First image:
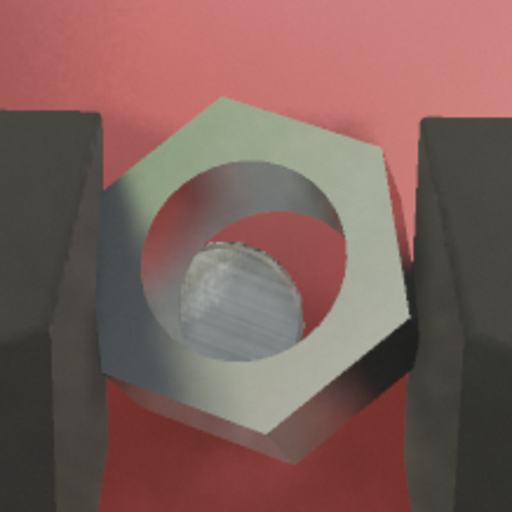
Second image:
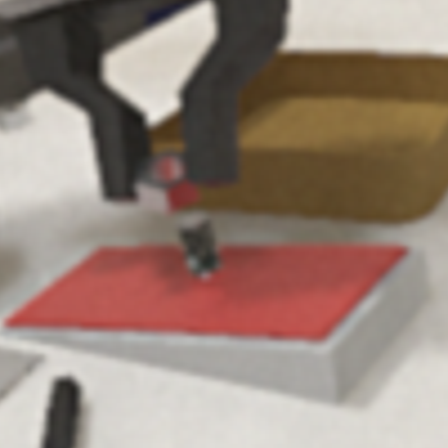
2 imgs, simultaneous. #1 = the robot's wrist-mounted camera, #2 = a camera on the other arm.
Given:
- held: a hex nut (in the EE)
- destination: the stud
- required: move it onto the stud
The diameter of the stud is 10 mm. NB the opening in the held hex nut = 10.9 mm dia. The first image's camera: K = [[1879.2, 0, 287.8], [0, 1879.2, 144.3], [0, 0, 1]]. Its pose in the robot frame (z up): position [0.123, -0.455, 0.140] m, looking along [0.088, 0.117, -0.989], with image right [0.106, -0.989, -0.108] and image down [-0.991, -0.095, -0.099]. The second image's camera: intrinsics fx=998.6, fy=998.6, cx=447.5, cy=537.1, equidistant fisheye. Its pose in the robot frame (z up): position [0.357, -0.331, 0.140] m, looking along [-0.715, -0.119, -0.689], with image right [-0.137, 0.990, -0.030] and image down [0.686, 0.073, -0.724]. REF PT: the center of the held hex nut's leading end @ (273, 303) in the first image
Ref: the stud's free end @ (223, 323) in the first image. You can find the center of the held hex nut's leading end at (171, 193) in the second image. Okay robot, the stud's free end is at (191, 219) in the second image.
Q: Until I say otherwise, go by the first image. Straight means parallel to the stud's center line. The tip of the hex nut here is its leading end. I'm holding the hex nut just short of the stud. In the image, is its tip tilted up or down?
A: Down

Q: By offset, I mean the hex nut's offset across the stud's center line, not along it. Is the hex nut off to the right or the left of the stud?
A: It's off to the right.

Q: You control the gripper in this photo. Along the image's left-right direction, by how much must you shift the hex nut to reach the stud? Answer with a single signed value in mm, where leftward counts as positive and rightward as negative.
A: +3 mm

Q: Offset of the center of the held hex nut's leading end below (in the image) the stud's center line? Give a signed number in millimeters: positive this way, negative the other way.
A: -1

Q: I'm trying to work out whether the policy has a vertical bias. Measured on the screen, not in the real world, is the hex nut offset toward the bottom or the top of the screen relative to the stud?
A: Top

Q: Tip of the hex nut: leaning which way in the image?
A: Right
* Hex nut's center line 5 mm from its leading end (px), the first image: (256, 278)
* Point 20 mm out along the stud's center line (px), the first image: (215, 340)
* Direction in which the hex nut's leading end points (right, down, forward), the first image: [0.18, 0.35, 0.92]
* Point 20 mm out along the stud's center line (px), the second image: (172, 153)
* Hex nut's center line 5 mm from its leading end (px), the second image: (168, 179)
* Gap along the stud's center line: 9 mm
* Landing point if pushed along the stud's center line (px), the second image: (180, 223)
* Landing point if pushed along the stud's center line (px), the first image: (272, 298)

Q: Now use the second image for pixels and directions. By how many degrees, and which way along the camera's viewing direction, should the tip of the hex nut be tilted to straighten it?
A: 20° toward the camera

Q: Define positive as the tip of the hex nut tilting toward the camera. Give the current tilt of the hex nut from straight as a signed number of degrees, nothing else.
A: -20
